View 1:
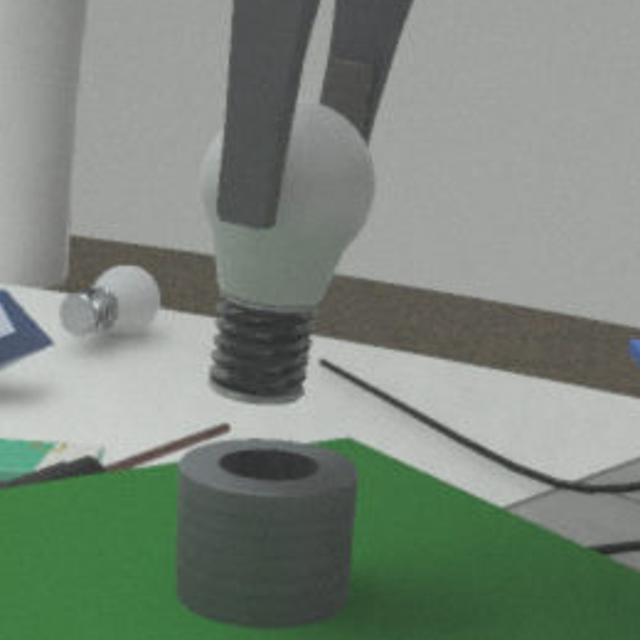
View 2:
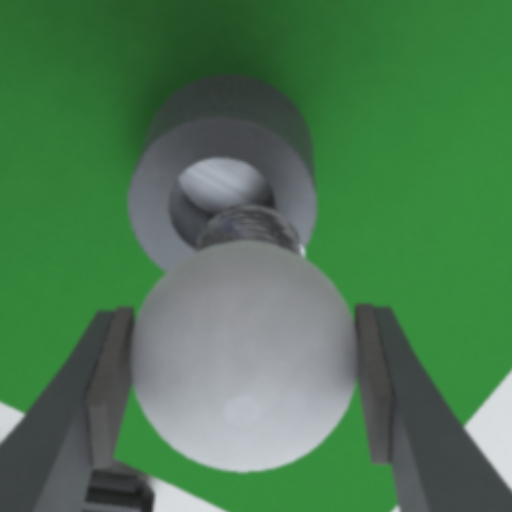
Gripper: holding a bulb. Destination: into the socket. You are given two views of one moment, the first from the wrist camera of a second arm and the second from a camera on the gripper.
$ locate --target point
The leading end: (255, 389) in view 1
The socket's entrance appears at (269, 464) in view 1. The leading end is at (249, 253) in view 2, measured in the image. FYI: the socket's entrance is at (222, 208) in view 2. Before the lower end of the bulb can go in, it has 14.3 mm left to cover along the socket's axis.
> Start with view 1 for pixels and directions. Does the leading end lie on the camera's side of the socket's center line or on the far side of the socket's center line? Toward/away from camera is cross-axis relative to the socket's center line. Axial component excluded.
Camera's side
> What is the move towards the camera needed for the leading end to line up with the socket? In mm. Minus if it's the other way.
-4.1
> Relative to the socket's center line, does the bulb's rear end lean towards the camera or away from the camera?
Towards
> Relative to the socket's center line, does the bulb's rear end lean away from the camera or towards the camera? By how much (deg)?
Towards, 3.2°
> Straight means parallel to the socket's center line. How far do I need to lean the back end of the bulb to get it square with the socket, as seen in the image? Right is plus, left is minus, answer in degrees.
-4.4°
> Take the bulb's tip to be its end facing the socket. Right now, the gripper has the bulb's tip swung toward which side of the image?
Left
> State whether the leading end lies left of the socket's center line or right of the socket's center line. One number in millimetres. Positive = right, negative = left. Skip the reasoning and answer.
-3.2
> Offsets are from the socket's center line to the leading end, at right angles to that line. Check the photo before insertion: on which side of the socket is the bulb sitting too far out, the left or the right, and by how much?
The left, 3.2 mm
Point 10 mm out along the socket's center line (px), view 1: (272, 409)
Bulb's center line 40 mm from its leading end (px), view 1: (293, 155)
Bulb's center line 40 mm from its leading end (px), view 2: (243, 373)
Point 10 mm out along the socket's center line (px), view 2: (218, 234)
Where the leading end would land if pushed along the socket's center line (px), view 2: (252, 215)
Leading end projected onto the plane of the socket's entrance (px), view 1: (250, 470)
